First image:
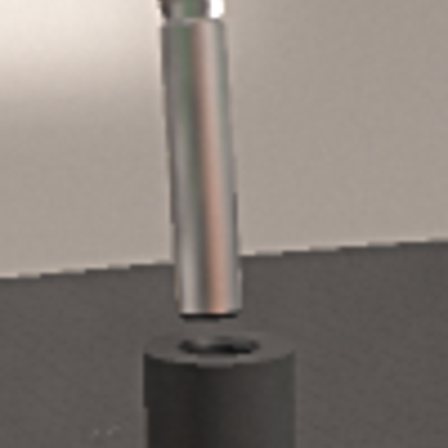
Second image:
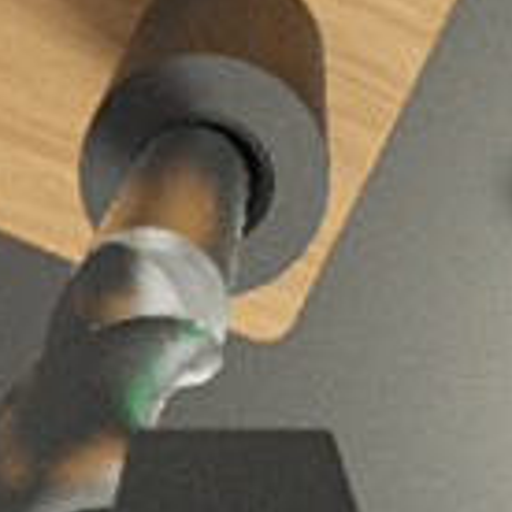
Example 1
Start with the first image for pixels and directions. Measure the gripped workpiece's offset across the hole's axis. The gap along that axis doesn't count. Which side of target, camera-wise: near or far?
Far.
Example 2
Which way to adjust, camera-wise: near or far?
Near.
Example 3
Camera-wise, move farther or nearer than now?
Nearer
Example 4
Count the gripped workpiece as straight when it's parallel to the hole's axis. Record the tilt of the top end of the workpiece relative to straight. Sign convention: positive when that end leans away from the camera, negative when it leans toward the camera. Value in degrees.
7°
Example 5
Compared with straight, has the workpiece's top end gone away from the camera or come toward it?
Away
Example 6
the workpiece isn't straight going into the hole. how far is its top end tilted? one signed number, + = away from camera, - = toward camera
+7°
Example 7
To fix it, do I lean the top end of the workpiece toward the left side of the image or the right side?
Right side
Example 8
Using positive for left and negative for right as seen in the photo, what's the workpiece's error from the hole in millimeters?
+2 mm
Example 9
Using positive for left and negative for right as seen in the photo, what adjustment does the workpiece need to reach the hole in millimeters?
-2 mm
